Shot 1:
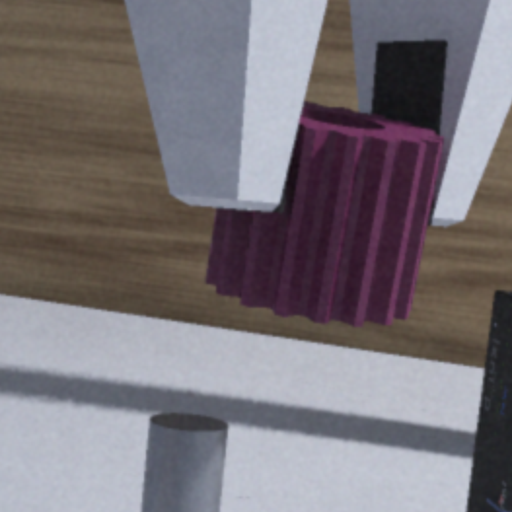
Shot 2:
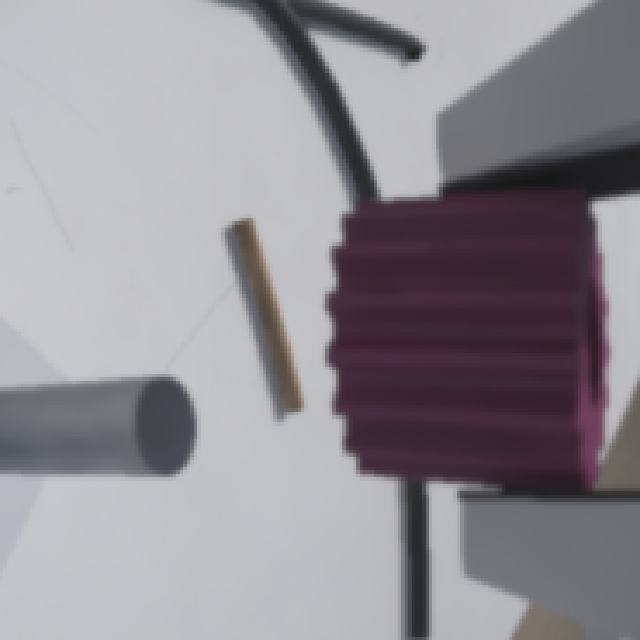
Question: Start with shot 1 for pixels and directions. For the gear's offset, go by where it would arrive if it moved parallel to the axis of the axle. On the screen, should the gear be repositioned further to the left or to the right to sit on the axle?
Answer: It should be repositioned further to the left.
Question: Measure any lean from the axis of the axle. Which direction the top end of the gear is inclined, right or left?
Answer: It is inclined to the right.
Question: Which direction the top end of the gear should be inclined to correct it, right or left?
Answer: It should be inclined to the left.
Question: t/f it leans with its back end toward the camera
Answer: true
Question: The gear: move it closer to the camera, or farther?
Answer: Farther
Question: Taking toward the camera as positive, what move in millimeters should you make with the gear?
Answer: -1.3 mm
